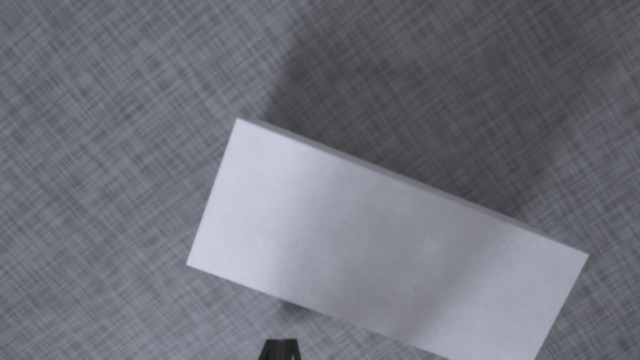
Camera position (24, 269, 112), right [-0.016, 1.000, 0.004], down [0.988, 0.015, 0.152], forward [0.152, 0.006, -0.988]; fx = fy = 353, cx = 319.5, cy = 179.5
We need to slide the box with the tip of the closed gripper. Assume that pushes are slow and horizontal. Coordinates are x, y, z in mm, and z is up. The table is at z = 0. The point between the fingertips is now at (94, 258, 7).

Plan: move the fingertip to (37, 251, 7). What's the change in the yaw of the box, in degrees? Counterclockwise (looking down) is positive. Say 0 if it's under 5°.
-27
